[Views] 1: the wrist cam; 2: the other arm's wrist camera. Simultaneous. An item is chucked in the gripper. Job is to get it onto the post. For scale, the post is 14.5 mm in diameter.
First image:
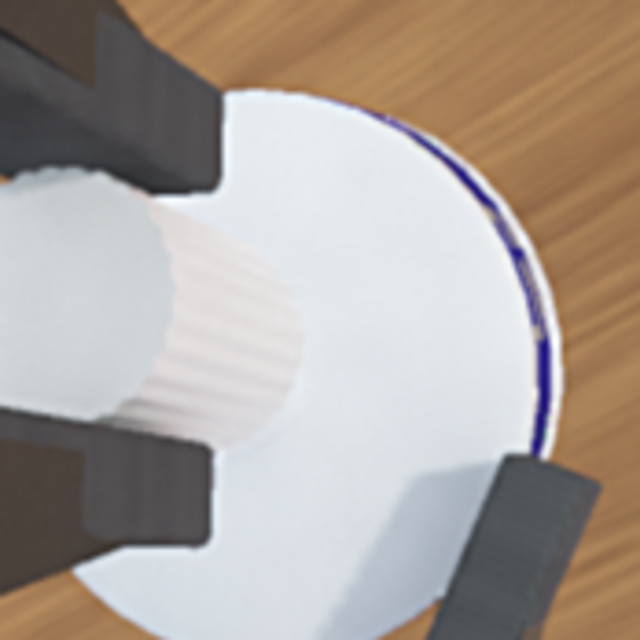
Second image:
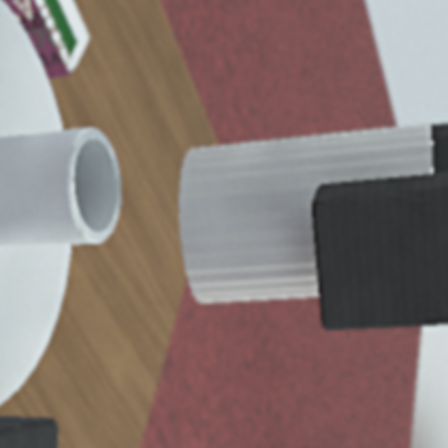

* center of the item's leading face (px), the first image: [199, 344]
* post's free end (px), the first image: [171, 401]
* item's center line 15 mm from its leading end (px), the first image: [131, 323]
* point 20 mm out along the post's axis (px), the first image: [79, 420]
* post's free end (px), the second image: [96, 185]
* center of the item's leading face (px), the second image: [197, 226]
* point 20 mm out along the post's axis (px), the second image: [247, 175]
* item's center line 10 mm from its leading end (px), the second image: [275, 220]
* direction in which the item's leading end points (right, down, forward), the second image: [-0.95, 0.04, 0.32]
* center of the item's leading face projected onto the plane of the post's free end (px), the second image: [125, 229]
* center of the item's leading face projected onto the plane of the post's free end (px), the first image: [242, 338]
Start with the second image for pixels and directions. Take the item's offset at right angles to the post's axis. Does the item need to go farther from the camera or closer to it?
Closer to the camera, by 7.6 mm.
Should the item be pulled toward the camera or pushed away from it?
pulled
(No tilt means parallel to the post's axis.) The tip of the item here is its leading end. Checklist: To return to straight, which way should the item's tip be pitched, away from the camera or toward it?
The tip should be pitched 10° away from the camera.
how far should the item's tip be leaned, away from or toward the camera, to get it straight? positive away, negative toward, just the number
+10°
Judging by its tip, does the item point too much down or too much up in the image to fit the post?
down
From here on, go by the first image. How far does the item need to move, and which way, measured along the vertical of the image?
4.7 mm toward the bottom
